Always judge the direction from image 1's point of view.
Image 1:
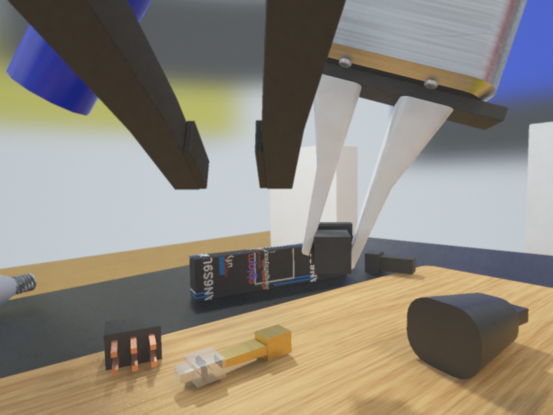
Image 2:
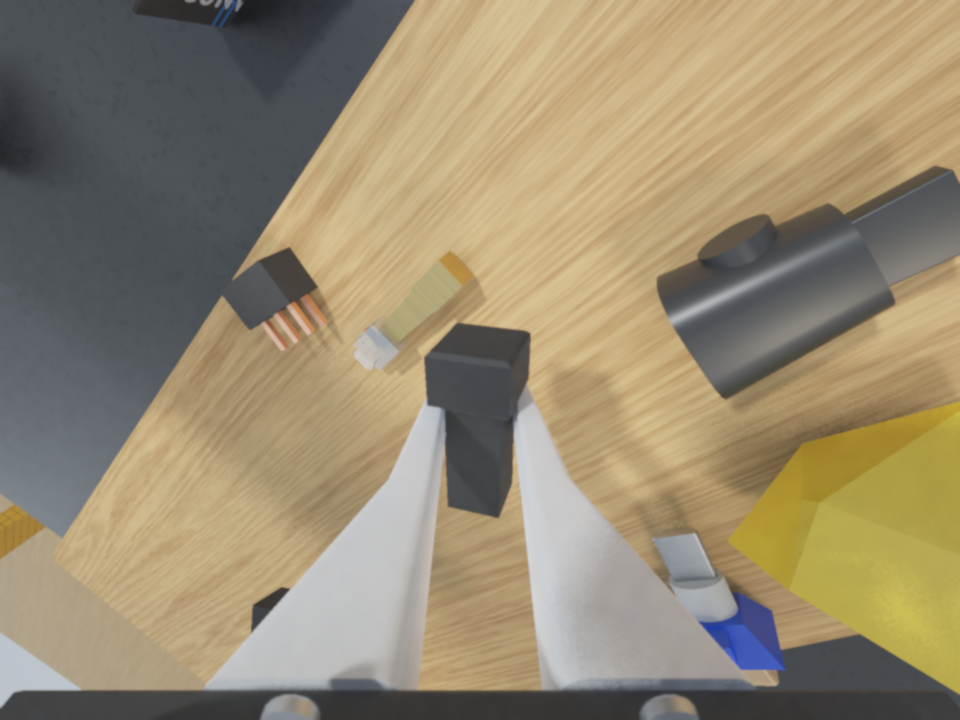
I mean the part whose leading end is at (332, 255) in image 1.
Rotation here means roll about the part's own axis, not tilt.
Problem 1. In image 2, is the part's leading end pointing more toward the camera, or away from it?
Away

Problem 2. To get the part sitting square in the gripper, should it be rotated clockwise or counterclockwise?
Clockwise
